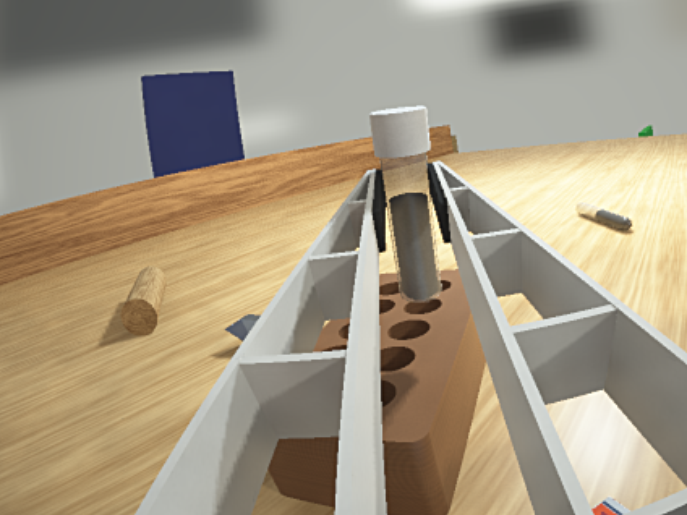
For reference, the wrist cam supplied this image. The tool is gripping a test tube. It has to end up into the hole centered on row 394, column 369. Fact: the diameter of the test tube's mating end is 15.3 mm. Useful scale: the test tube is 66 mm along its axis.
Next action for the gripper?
Tilt the test tube's tail end 8° away from the camera, pivoting on its tip. Shift the test tube 25.3 mm left and 25.3 mm towards the camera. Then guide it straight in.
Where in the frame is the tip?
(421, 293)
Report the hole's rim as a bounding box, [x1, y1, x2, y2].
[342, 379, 396, 411]
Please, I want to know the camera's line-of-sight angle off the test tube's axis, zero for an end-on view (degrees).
60
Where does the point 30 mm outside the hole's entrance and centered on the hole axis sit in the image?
(347, 314)
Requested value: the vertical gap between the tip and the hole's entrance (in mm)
22.0
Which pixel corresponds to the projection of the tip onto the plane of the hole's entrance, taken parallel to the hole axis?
(430, 345)
